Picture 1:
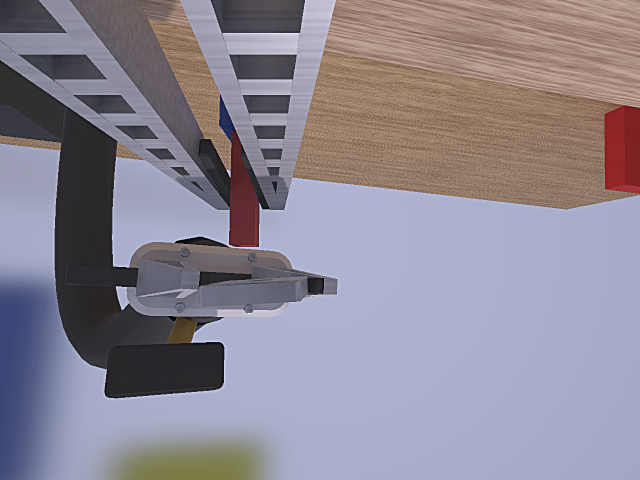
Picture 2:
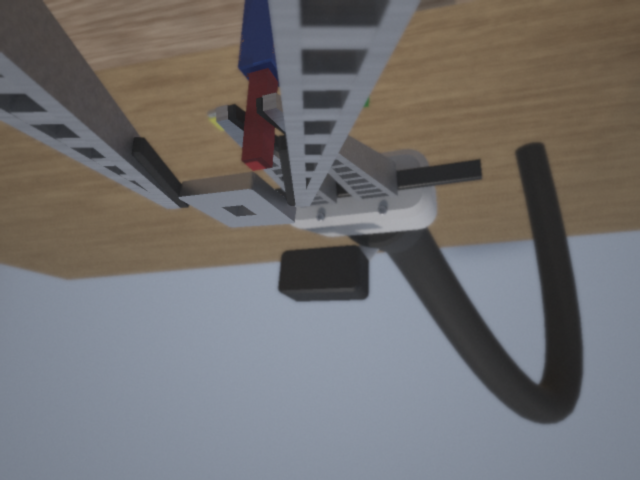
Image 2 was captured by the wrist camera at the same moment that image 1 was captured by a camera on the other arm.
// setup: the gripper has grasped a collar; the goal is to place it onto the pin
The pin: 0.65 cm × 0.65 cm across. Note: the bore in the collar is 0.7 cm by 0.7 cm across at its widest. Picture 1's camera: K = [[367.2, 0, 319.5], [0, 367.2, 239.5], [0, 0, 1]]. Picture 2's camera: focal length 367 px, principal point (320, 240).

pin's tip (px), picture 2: (257, 164)
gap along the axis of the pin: 9.0 mm
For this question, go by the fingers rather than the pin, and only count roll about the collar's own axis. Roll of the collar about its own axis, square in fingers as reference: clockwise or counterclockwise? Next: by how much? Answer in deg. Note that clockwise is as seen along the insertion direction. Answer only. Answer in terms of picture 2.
25° counterclockwise
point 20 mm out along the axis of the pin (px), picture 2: (251, 231)
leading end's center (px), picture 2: (242, 195)
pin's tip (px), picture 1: (244, 245)
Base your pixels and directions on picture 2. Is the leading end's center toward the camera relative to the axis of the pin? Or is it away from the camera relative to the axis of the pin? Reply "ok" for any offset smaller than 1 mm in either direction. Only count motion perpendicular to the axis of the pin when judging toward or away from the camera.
away
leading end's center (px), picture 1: (259, 280)
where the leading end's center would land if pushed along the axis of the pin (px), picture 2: (244, 166)
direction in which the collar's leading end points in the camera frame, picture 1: [-0.06, -1.00, 0.06]
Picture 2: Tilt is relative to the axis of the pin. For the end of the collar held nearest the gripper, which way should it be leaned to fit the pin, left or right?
right
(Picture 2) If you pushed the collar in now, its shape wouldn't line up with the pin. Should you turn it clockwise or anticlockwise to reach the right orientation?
Turn it clockwise.
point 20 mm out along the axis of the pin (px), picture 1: (242, 323)
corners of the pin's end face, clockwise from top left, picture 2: (240, 160), (261, 157), (272, 167), (252, 171)
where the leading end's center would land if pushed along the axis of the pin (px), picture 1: (259, 245)
